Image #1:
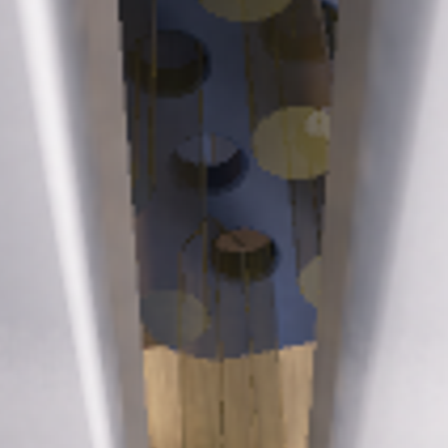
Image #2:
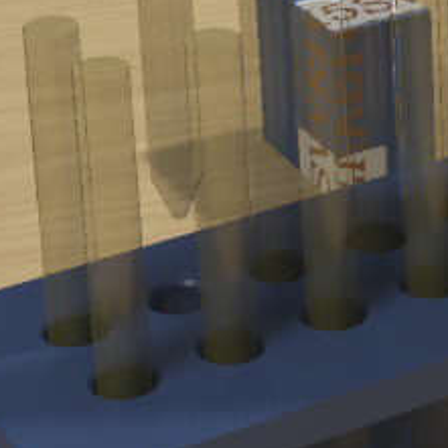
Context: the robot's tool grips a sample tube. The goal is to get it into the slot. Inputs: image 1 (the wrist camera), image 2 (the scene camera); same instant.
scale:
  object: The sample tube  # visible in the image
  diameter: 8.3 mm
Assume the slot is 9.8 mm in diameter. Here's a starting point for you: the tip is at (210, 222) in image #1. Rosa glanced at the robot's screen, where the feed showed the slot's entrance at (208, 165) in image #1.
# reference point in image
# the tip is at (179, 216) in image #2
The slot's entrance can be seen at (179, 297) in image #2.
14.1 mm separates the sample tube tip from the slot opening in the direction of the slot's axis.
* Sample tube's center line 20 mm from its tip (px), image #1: (214, 323)
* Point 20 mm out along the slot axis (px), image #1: (211, 255)
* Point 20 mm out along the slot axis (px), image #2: (171, 182)
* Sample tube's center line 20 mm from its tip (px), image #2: (171, 99)
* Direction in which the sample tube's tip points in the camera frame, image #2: [0.04, 0.94, 0.32]
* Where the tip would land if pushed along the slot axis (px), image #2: (184, 296)
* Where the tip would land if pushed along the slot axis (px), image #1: (208, 161)
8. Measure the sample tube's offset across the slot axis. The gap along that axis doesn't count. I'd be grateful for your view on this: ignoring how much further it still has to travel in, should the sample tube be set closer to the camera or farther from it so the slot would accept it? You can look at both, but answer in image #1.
farther
